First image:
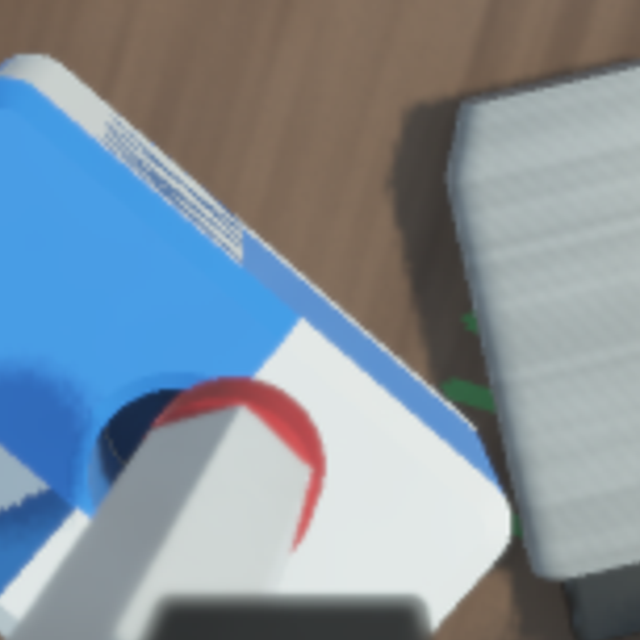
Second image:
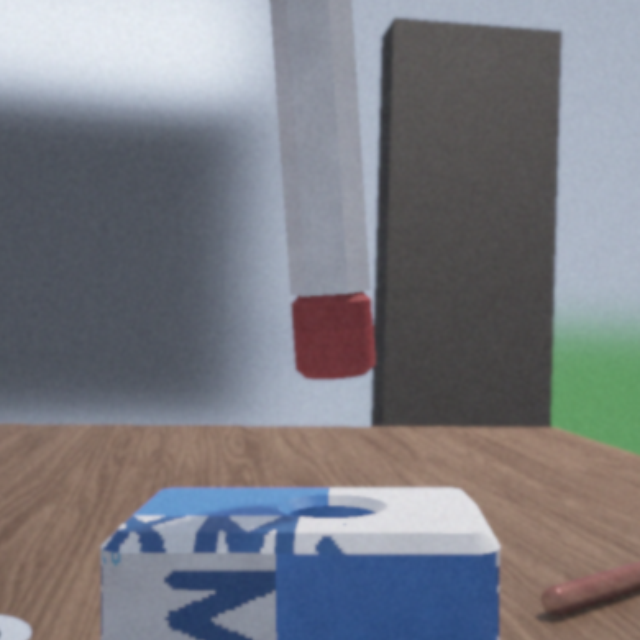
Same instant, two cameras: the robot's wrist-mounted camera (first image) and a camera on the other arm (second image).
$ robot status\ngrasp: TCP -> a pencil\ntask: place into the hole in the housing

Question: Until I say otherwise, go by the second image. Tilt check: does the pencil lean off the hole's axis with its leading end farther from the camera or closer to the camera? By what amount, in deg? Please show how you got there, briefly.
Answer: If it were straight, the pencil would be seen about 86° from end-on
It's seen about 82° from end-on
Its back end leans 86 - 82 = 4° closer to the camera, so its leading end points farther from the camera
=> 4° farther
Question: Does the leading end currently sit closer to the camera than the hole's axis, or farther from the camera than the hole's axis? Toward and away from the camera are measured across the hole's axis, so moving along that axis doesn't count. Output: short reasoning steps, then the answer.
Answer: Leading end at (336, 375), hole at (332, 505)
Gap along the axis ≈ 14.6 mm
Pushed straight in, it lands at (336, 496)
Its miss has a component of 8.9 px farther from the camera
Scale that way ≈ 1.83 px/mm
Offset = 8.9 / 1.83 = 4.9 mm
=> Farther
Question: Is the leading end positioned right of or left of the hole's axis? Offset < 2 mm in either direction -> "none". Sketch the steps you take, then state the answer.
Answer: Leading end at (336, 375), hole at (332, 505)
Gap along the axis ≈ 14.6 mm
Pushed straight in, it lands at (336, 496)
Its miss has a component of 4.1 px right
Scale that way ≈ 8.58 px/mm
Offset = 4.1 / 8.58 = 0.5 mm
=> none
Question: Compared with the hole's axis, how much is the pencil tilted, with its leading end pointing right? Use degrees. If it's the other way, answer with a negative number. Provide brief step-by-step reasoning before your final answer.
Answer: Leading end at (336, 375)
30 mm back along its center line: (318, 120)
If it were straight, that would be at (334, 123)
The difference has a component of 16.0 px left
At about 8.48 px/mm, that's 16.0 / 8.48 = 1.9 mm
Its back end leans asin(1.9 / 30) = 4° that way, so its leading end points right
=> 4
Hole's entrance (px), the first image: (178, 480)
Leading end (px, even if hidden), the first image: (238, 461)
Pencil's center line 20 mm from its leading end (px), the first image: (201, 532)
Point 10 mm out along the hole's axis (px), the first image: (175, 510)
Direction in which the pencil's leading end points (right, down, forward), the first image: [0.01, -0.23, 0.97]
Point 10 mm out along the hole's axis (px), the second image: (332, 418)
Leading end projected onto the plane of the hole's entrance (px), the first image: (237, 420)
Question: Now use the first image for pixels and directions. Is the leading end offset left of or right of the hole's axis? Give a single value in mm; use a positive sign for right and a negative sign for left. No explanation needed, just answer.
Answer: 3.5
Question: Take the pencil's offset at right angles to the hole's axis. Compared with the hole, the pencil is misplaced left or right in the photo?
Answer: Right
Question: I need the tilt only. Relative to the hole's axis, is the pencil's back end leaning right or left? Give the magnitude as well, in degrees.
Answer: 5° left
